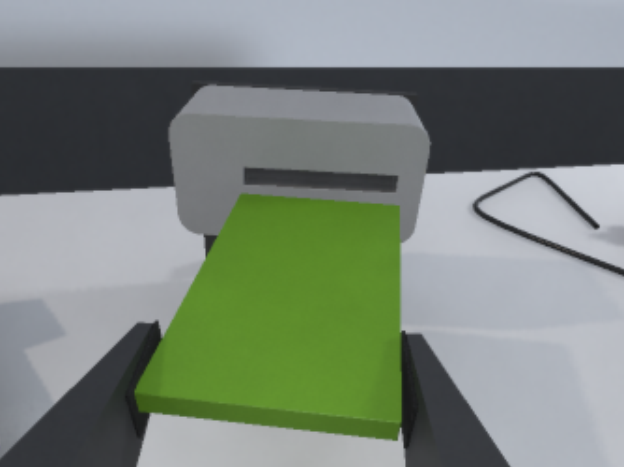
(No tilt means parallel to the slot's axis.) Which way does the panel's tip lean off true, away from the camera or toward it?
Toward

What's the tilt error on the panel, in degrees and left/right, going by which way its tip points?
6° right

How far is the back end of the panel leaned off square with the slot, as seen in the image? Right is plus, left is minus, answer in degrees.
-6°

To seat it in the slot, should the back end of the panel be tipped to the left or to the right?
right

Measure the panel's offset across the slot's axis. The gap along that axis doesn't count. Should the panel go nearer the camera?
Yes

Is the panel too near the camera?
No

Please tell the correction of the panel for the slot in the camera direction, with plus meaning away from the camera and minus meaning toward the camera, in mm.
-4.6 mm
